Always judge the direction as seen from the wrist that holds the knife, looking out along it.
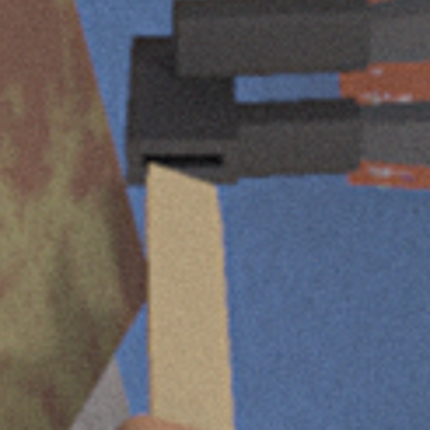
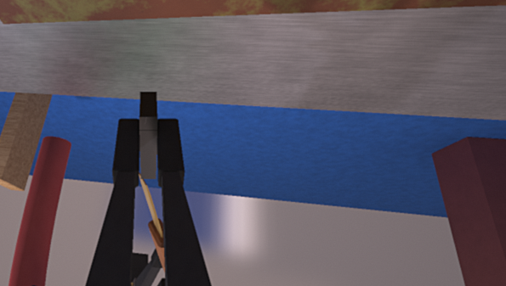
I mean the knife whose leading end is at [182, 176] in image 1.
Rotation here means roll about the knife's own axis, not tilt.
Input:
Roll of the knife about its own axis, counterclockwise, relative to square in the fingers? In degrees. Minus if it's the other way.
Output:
-24.0
